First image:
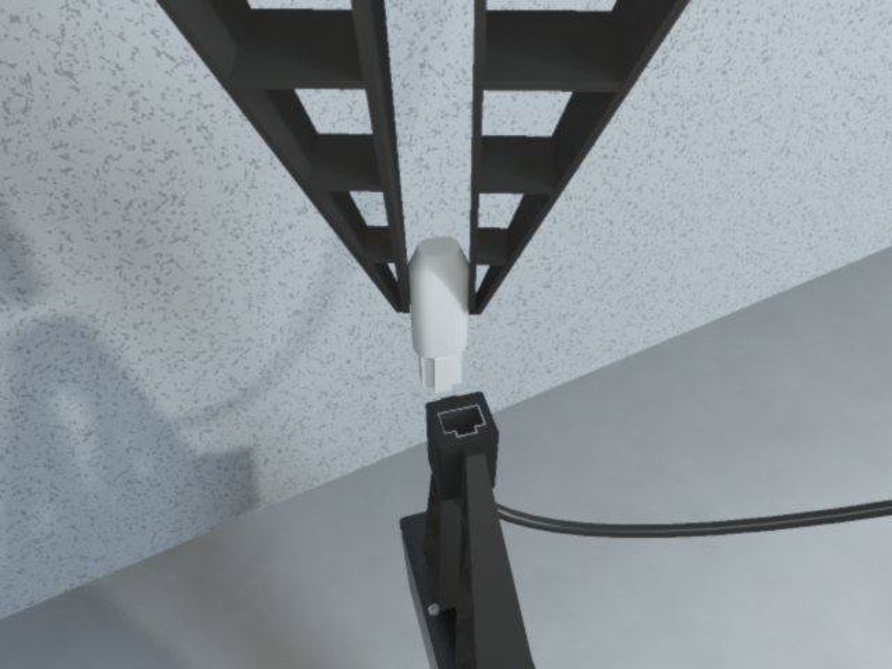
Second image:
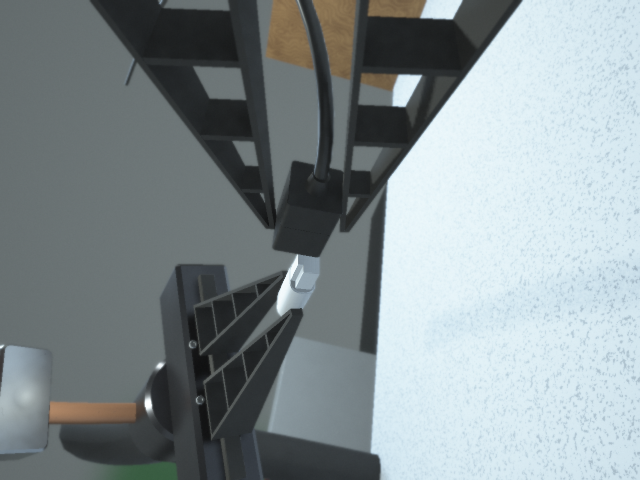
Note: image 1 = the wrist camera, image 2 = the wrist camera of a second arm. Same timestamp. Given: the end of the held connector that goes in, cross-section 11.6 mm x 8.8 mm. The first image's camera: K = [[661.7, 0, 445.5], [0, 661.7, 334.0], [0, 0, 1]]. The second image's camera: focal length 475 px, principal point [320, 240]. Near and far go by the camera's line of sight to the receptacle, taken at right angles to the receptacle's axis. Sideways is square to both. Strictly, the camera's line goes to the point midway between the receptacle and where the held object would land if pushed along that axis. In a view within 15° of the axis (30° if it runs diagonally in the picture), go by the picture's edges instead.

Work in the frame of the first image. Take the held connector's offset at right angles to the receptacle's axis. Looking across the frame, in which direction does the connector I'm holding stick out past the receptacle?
To the left.
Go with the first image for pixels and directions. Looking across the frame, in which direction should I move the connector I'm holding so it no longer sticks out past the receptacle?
To the right.
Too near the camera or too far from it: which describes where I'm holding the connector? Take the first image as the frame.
Too far from it.
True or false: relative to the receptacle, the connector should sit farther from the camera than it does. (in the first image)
False
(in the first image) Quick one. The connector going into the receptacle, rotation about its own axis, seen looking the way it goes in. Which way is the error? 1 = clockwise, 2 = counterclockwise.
1
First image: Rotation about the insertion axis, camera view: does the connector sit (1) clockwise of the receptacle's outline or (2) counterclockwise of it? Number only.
1
